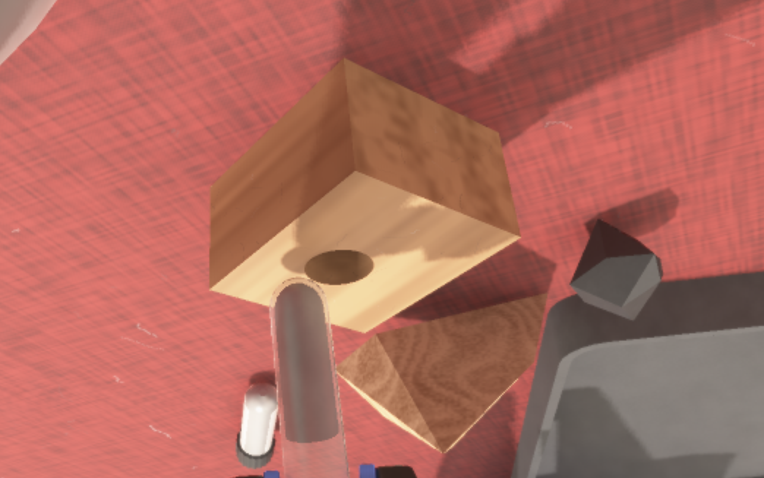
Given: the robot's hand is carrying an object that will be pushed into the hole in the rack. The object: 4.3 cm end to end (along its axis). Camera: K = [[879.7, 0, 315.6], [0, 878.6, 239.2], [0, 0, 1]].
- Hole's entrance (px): (339, 267)
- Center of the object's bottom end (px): (295, 281)
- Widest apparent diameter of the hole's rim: 70 px
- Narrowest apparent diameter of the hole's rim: 35 px
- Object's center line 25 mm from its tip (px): (313, 443)
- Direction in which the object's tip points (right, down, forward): [-0.11, -0.86, 0.49]
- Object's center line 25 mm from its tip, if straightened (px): (304, 441)
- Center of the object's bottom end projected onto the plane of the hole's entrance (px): (295, 264)
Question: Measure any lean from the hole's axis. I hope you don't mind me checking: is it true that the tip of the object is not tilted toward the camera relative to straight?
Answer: No
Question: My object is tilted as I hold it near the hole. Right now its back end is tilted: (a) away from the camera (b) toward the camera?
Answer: a
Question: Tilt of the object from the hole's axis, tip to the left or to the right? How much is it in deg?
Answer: Left, 2.6 degrees
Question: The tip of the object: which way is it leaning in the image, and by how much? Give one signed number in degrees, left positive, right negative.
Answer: 2.6°
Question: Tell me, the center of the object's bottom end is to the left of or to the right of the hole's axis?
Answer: Left
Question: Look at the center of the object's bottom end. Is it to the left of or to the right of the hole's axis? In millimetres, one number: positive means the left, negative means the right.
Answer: 6.7
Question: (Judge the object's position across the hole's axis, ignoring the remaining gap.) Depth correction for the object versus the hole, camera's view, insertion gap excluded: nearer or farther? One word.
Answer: farther
